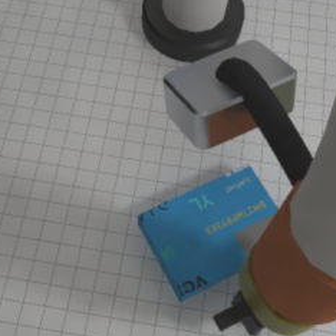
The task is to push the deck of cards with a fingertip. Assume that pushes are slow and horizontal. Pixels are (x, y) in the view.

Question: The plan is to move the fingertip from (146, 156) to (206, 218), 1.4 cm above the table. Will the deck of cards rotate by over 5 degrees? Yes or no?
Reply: No
